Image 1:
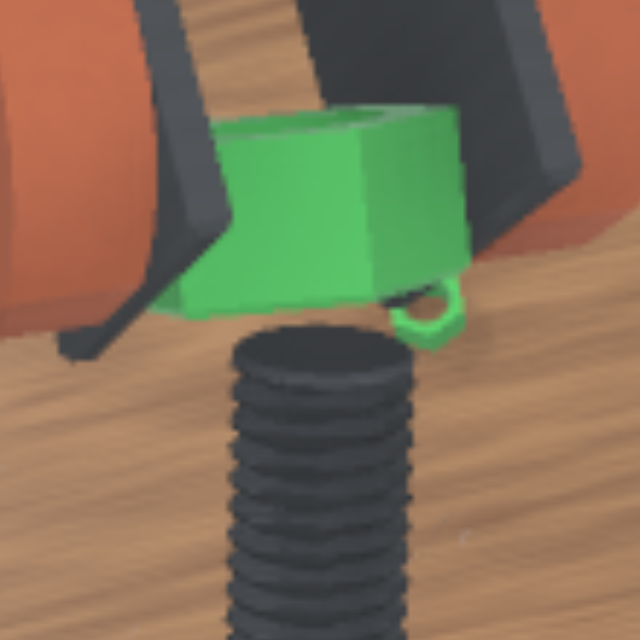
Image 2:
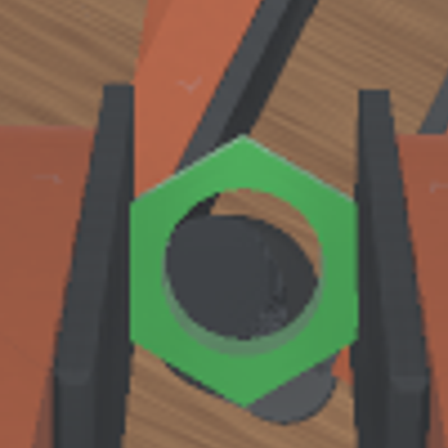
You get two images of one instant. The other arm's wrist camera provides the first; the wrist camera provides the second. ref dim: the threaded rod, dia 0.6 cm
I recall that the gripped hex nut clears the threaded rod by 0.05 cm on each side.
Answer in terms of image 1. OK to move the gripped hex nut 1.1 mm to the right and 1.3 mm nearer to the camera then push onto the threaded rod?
No. That move goes the wrong way. Swing the gripped hex nut's back end 7 degrees to the right and 8 degrees nearer to the camera, pivoting on its leading end. Shift the gripped hex nut 1.1 mm to the right and 1.3 mm further from the camera. Then push it straight on.
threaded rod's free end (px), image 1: [323, 348]
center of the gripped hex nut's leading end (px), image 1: [291, 290]
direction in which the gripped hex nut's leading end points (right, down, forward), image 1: [0.10, 0.98, 0.17]
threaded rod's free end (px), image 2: [212, 279]
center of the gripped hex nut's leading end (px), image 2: [243, 260]
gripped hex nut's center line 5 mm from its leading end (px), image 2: [243, 271]
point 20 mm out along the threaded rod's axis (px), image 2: [177, 236]
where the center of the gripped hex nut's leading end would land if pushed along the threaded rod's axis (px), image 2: [245, 264]
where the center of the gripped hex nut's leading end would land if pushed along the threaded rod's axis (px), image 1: [289, 359]
